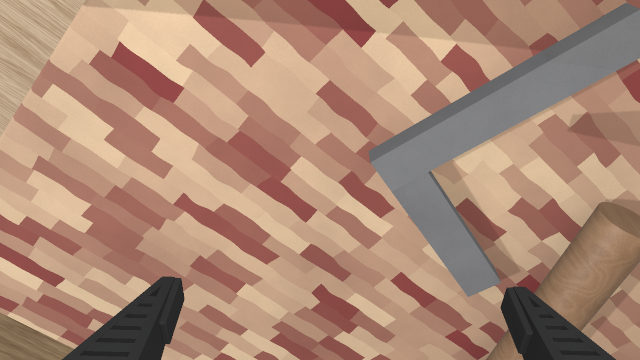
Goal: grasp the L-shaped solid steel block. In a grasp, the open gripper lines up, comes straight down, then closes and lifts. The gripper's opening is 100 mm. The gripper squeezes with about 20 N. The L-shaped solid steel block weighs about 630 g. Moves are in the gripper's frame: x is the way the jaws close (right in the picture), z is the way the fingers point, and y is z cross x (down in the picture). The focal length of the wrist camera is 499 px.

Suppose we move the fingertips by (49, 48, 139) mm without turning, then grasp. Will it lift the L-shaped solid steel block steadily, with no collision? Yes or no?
No

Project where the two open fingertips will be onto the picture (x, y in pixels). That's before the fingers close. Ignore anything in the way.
(330, 183) and (496, 188)

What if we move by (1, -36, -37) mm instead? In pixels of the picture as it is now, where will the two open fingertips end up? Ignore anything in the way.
(124, 286) and (596, 300)

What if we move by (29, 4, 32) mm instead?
(283, 237) and (550, 245)
